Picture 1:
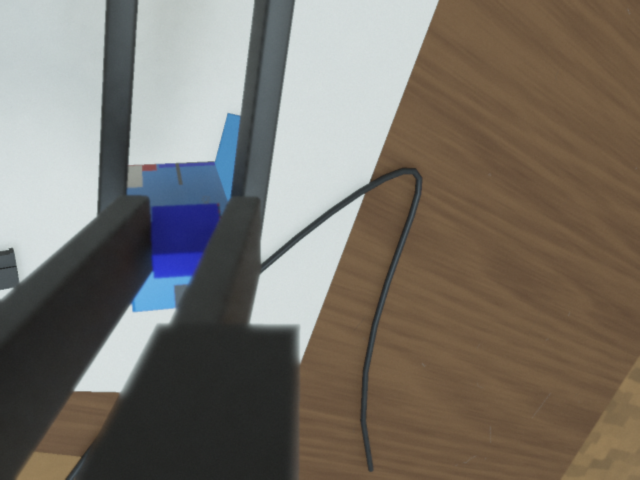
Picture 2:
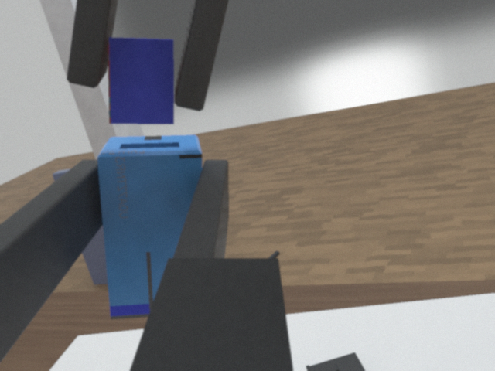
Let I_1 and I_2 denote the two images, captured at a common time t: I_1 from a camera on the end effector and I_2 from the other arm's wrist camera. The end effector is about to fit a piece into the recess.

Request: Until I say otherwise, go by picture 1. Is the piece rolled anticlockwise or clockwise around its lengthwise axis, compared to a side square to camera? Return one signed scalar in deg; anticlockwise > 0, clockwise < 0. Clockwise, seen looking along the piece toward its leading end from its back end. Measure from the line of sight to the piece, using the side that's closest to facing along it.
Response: -2

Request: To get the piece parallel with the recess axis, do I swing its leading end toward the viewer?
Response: No

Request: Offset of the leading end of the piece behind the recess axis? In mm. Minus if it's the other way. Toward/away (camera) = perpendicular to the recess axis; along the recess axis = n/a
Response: -16.2

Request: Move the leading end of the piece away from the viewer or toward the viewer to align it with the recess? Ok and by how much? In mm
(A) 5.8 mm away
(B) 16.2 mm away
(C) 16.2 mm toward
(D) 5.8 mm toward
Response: B

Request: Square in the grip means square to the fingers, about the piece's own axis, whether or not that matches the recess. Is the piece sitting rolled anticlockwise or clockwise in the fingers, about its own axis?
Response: Clockwise

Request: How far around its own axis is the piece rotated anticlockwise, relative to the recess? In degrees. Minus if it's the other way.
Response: 0

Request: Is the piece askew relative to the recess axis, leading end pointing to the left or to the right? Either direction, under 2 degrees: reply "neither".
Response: Right
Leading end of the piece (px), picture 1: [186, 215]
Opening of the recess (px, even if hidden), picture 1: [183, 256]
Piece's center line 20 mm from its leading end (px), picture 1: [189, 259]
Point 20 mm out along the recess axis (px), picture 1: [189, 291]
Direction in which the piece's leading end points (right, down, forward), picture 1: [-0.20, -0.55, 0.81]
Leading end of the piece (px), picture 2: [142, 124]
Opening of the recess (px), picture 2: [149, 145]
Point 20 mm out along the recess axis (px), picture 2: [146, 79]
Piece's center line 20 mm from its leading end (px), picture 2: [141, 48]
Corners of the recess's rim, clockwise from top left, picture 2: [121, 143], [179, 142], [179, 147], [118, 148]
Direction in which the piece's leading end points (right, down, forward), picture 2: [-0.01, 0.99, 0.13]
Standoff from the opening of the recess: 9.2 mm
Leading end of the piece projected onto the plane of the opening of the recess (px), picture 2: [144, 157]
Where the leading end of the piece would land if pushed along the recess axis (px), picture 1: [183, 202]

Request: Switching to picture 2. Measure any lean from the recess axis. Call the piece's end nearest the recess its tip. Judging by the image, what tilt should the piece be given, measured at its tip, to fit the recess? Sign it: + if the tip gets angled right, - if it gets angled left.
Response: 2°

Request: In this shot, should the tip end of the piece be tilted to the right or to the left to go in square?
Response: It should be tilted to the right.
